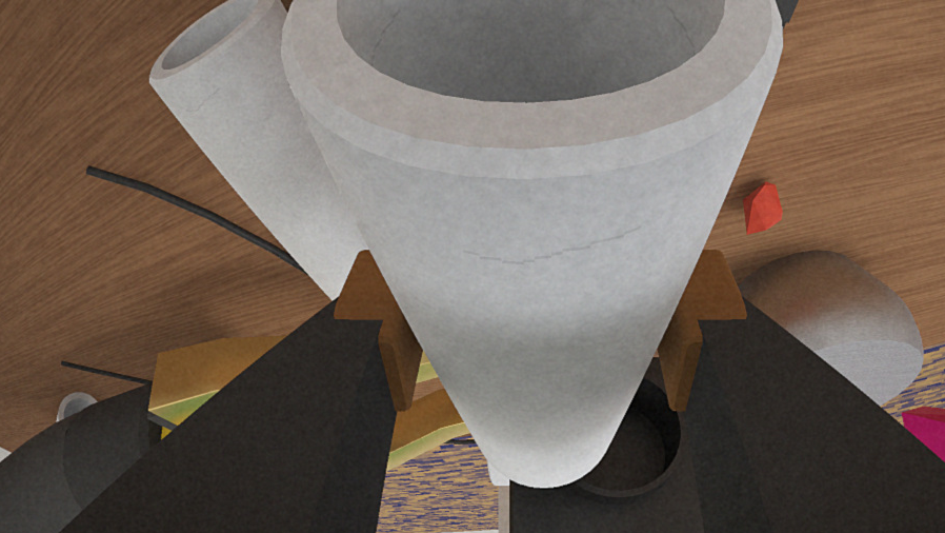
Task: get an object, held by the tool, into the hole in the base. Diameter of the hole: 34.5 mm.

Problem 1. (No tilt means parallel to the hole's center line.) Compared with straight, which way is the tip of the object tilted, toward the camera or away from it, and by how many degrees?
Away from the camera, 8°
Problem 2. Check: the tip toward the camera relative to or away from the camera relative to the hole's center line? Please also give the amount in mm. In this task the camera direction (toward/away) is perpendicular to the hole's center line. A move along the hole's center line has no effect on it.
6 mm toward
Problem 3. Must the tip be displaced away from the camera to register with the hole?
Yes
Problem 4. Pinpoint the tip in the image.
[543, 418]
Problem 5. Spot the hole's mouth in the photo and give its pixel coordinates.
[617, 428]
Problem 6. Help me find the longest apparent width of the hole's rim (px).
128
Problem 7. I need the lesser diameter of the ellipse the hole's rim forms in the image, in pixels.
118
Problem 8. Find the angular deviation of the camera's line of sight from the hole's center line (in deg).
22
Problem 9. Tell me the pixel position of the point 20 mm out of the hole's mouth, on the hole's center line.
[627, 397]
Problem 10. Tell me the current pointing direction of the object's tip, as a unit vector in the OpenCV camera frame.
[0.01, 0.44, 0.90]
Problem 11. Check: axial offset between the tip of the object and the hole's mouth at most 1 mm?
No
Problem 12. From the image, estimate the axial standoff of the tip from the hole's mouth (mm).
13
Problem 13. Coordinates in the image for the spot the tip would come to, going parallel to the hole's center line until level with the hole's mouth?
[543, 436]
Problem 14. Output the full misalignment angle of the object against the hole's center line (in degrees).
8
